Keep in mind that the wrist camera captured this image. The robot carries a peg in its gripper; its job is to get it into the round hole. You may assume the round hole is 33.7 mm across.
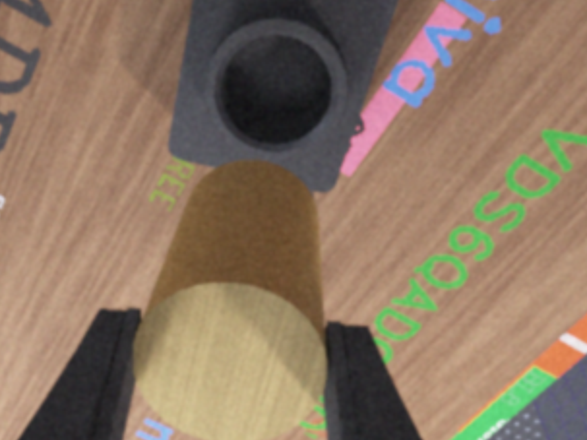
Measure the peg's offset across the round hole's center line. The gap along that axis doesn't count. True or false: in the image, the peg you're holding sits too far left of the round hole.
True
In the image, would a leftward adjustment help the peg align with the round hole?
No
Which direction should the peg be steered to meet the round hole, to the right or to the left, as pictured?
It should be steered to the right.
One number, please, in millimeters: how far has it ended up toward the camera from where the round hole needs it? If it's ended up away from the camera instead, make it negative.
-8.9 mm
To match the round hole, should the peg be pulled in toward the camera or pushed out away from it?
Pulled in
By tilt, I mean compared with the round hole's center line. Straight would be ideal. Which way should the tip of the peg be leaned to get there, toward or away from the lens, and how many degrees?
Toward the lens, 5°
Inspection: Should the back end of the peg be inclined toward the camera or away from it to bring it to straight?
The back end should be inclined 5° away from the camera.
